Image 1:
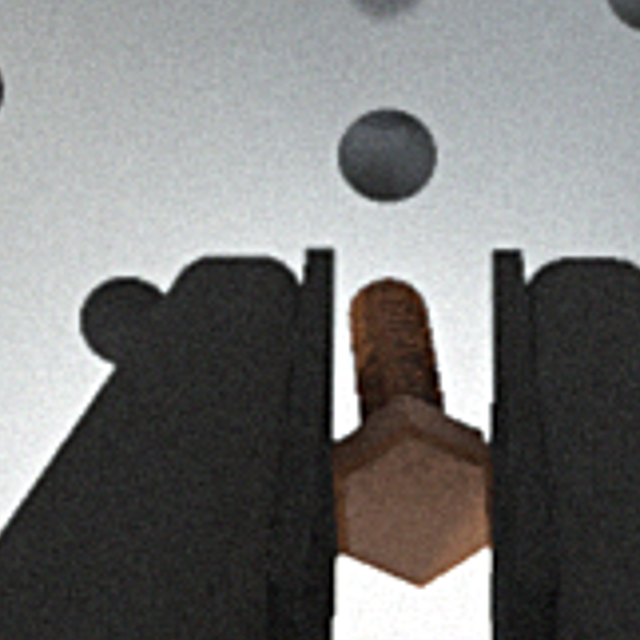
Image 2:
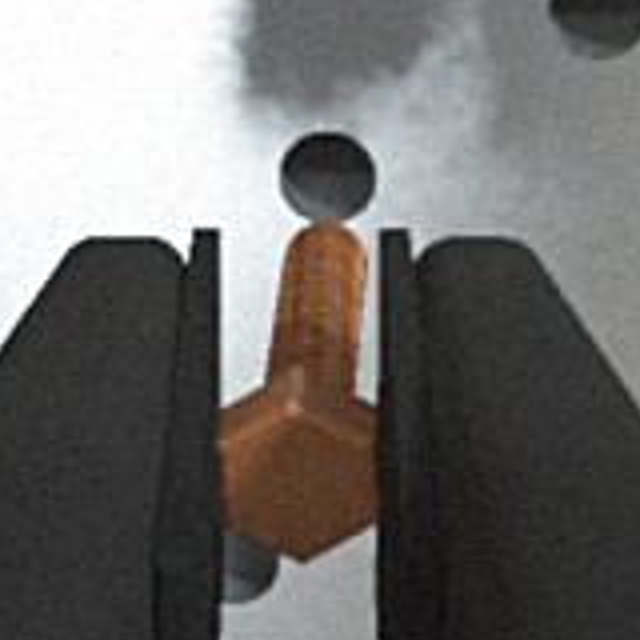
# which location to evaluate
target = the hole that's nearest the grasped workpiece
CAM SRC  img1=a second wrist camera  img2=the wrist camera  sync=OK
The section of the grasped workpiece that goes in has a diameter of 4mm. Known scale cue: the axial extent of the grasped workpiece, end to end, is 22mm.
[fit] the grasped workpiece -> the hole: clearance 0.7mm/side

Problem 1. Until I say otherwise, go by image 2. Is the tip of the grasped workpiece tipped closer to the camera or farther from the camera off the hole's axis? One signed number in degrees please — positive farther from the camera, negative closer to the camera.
-1

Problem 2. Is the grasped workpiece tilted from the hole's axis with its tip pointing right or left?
Right

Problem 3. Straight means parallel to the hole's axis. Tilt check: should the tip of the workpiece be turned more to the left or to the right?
left

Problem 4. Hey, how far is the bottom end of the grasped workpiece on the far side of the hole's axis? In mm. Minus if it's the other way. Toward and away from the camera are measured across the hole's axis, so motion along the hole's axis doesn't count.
-2.4

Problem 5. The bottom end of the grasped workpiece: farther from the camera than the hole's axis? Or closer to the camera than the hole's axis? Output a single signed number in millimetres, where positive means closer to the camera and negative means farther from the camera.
2.4
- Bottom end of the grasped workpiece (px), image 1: x=388, y=314
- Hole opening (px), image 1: x=387, y=156
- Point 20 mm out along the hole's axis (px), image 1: x=393, y=291
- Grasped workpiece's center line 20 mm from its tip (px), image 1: x=413, y=491
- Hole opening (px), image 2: x=327, y=178
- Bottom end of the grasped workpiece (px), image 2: x=325, y=258
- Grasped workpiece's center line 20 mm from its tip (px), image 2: x=299, y=464
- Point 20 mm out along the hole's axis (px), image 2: x=320, y=334
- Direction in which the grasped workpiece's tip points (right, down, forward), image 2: [0.09, -0.27, 0.96]
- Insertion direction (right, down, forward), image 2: [0.06, -0.25, 0.97]
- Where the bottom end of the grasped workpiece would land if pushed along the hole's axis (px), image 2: x=330, y=135
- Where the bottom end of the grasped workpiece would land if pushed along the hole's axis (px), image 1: x=383, y=198
